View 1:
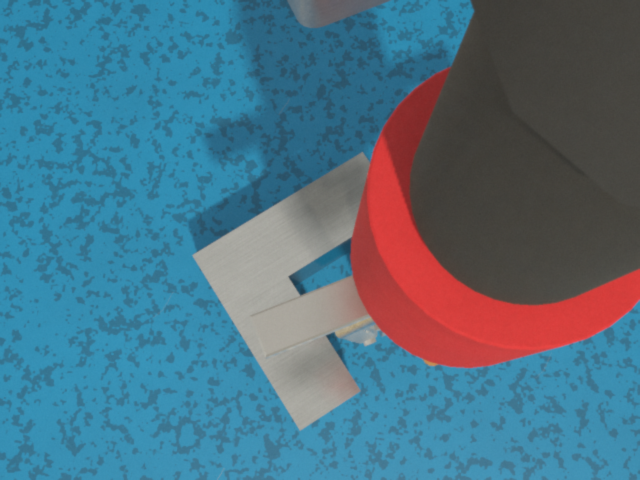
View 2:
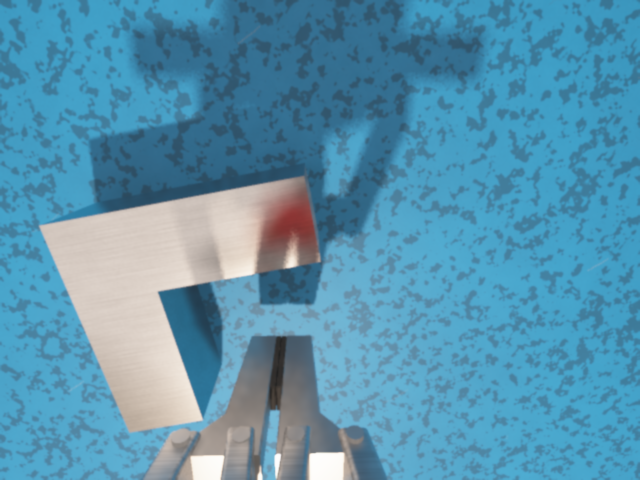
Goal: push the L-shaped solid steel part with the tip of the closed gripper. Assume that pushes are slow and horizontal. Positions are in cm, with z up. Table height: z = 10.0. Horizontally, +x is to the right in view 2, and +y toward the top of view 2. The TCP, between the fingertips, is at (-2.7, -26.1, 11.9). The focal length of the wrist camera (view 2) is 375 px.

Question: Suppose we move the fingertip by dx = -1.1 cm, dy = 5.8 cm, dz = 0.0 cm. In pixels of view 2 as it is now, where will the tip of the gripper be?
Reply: (245, 198)

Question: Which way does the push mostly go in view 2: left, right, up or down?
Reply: up

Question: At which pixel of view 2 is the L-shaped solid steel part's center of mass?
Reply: (182, 275)

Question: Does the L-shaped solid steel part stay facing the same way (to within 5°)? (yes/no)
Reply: no
